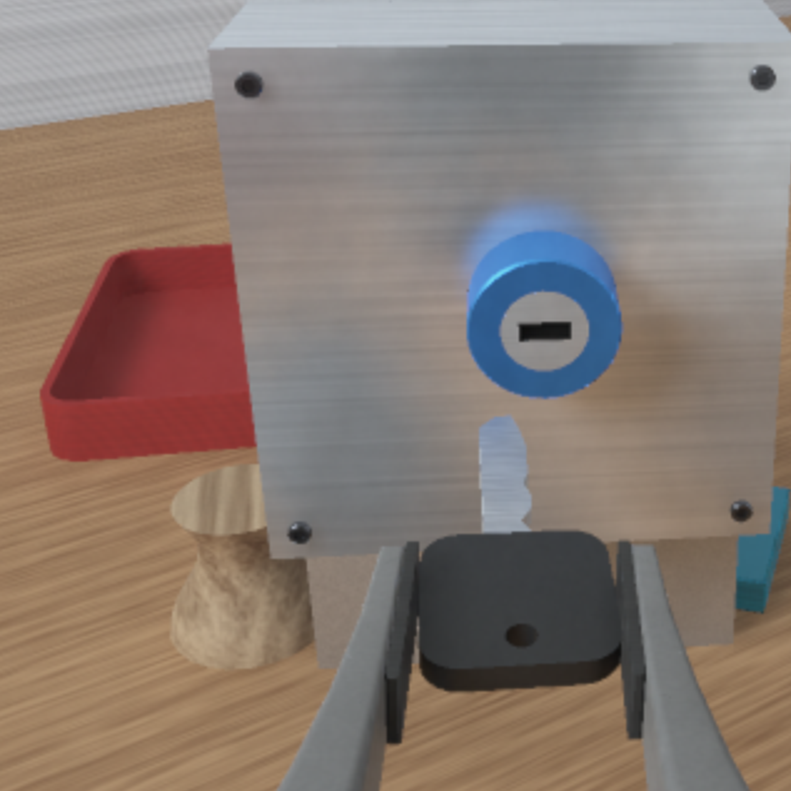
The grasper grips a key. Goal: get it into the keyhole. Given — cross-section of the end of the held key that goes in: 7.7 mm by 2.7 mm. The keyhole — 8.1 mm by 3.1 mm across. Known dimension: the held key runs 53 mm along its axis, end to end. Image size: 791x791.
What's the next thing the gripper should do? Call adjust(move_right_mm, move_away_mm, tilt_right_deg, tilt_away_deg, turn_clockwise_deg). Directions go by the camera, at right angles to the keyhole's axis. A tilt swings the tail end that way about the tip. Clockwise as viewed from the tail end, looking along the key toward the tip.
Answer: adjust(6.8, -12.0, -2, -4, -2)

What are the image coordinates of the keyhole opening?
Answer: [544, 331]

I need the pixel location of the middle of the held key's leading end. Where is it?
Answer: [503, 423]

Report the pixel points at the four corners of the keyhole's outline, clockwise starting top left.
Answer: [518, 323], [570, 321], [571, 339], [518, 341]

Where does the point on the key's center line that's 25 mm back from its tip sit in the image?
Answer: [511, 526]

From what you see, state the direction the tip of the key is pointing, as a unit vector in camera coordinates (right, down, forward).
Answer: [-0.15, -0.45, 0.88]

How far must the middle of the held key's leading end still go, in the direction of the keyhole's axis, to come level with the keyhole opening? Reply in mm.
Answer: 7.1 mm

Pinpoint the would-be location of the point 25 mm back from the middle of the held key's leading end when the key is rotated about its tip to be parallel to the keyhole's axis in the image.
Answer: [503, 516]

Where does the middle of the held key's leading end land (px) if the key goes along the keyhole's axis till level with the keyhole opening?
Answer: [503, 400]

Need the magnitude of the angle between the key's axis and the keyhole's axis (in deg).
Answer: 4.6
